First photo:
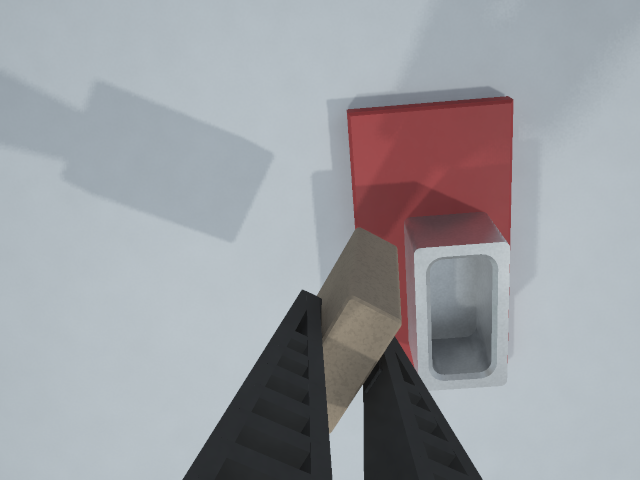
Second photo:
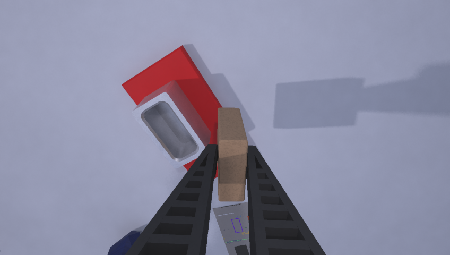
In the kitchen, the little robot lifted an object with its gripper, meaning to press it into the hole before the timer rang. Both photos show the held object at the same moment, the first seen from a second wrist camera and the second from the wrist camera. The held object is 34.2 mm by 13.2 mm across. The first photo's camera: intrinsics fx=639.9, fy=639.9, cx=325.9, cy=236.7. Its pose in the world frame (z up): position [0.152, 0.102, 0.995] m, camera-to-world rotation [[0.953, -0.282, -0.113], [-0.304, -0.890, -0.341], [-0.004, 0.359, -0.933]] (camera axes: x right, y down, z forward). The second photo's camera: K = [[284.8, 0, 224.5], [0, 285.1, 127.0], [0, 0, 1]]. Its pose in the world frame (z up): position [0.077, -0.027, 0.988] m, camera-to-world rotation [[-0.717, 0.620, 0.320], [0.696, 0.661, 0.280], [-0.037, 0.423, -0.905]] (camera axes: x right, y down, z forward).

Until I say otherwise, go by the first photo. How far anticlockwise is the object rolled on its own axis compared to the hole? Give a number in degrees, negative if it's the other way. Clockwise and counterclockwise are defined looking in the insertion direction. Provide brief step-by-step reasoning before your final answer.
Across its leading end, its midline runs from [330, 275] to [367, 294]
Matched to the hole, that would run from [328, 286] to [369, 284]
So it's rolled about 32° clockwise
So: -32

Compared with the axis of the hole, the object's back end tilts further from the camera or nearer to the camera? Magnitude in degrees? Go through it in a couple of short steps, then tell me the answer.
Leading end at [348, 285]
30 mm back along its center line: [342, 337]
If it were straight, that would be at [352, 338]
The difference has a component of 3.6 px nearer to the camera
At about 3.67 px/mm, that's 3.6 / 3.67 = 1.0 mm
Its back end leans asin(1.0 / 30) = 2° that way, so its leading end points further from the camera
So: 2 degrees nearer

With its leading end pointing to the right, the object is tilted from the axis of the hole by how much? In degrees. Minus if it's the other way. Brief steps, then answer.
Leading end at [348, 285]
30 mm back along its center line: [342, 337]
If it were straight, that would be at [352, 338]
The difference has a component of 9.0 px to the left
At about 4.14 px/mm, that's 9.0 / 4.14 = 2.2 mm
Its back end leans asin(2.2 / 30) = 4° that way, so its leading end points to the right
So: +4

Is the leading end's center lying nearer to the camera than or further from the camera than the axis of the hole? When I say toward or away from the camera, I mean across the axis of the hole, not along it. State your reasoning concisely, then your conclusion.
The first photo: leading end at [348, 285], hole at [462, 320]
The second photo: leading end at [228, 133], hole at [170, 132]
Let g be the gap along the axis, d the offset away from the first photo's camera, and s the offset to the right in the first photo
s ≈ -29.5 mm
In the first photo it looks -20.1 mm out along the axis: 0.51 g + 0.85 d + 0.13 s = -20.1
In the second photo it looks -14.2 mm out along the axis: 0.49 g - 0.32 d + 0.81 s = -14.2
Solving: g = 5.2 mm, d = -22.3 mm
So: Nearer
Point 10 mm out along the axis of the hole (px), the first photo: [469, 336]
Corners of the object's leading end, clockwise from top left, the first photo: [358, 227], [396, 247], [340, 338], [304, 320]
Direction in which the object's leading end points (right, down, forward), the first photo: [0.08, -0.35, 0.93]
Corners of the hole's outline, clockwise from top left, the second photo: [140, 114], [163, 100], [199, 149], [176, 161]
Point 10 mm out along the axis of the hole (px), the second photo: [167, 139]
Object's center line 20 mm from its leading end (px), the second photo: [229, 148]
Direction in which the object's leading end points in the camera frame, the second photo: [-0.04, -0.40, 0.91]
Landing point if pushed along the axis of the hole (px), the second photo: [228, 129]
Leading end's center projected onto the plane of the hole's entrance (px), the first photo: [348, 277]

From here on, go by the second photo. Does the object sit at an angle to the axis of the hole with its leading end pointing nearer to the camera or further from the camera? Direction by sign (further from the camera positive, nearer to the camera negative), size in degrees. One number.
+2

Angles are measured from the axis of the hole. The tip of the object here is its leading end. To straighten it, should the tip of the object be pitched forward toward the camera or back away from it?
The tip should be pitched forward toward the camera.
